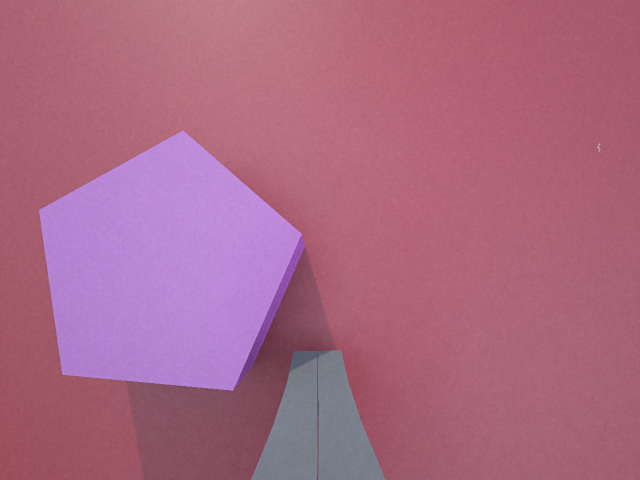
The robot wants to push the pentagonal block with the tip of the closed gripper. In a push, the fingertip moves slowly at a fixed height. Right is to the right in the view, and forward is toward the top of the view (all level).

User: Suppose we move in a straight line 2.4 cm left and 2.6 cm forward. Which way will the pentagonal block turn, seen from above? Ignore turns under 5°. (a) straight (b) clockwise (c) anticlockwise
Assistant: c

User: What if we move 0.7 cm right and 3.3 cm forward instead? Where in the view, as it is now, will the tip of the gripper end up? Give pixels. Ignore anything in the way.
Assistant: (338, 252)
